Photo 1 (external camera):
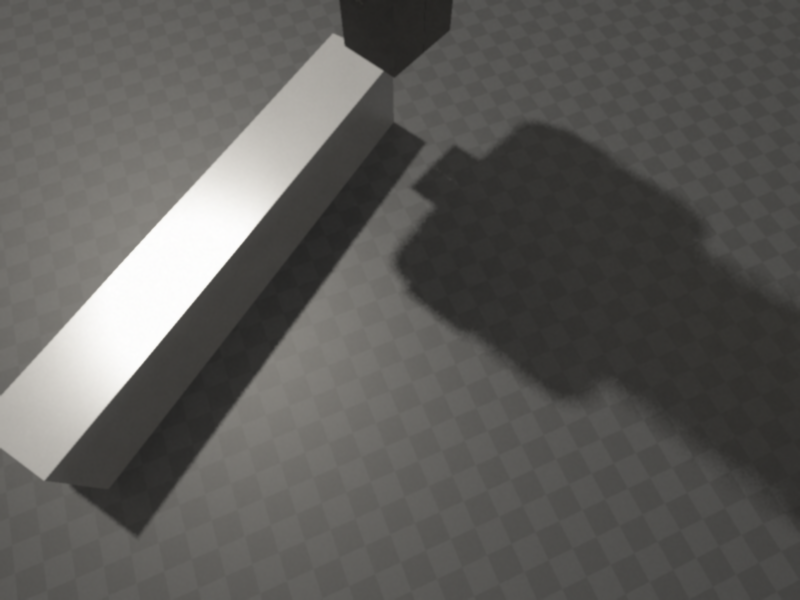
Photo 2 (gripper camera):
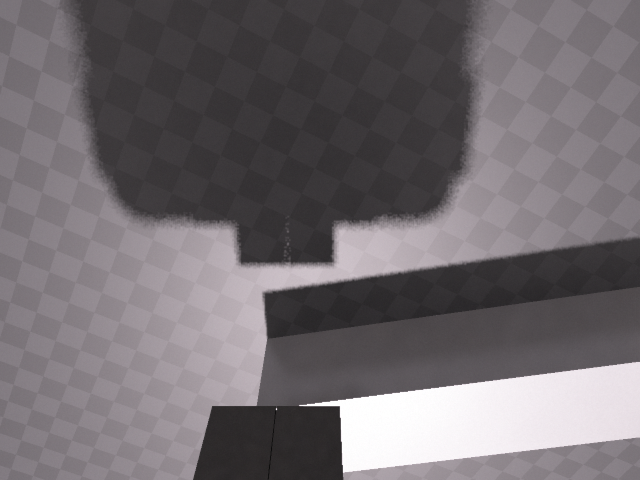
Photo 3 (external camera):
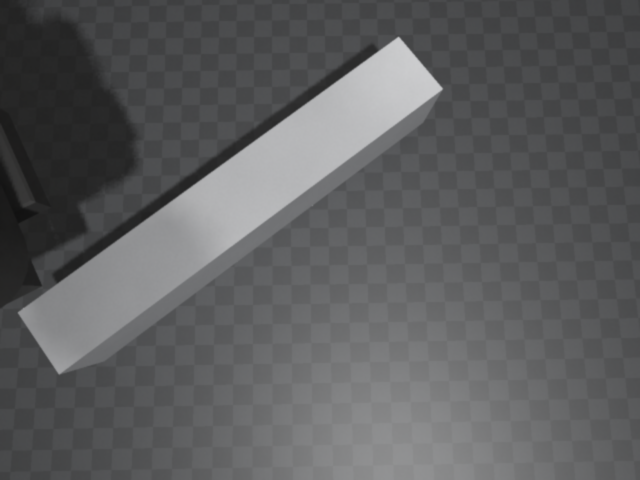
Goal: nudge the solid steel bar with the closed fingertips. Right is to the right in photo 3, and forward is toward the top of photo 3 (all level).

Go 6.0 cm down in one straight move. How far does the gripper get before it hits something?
About 1.9 cm
